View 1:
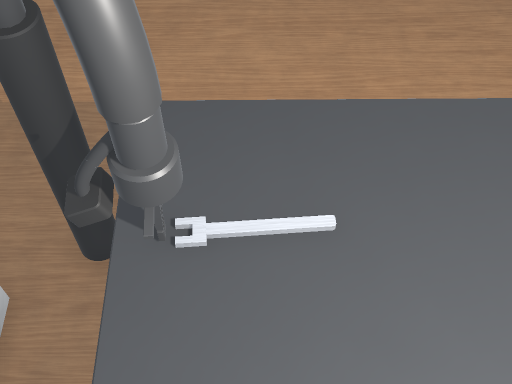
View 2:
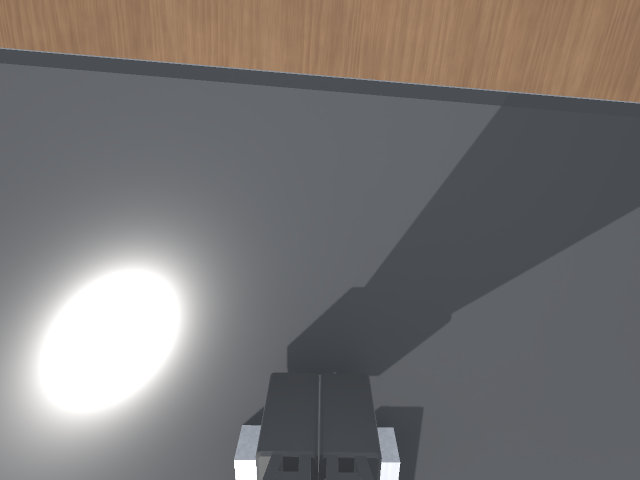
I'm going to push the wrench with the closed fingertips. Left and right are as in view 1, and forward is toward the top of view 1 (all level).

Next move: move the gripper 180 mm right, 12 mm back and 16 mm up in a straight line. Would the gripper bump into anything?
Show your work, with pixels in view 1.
Path of the gripper's tip: (162, 233) to (331, 235)
Height above the table: 4 mm to 20 mm
After 10 mm, a finger hits the wrench at (175, 238).
Answer: Yes.
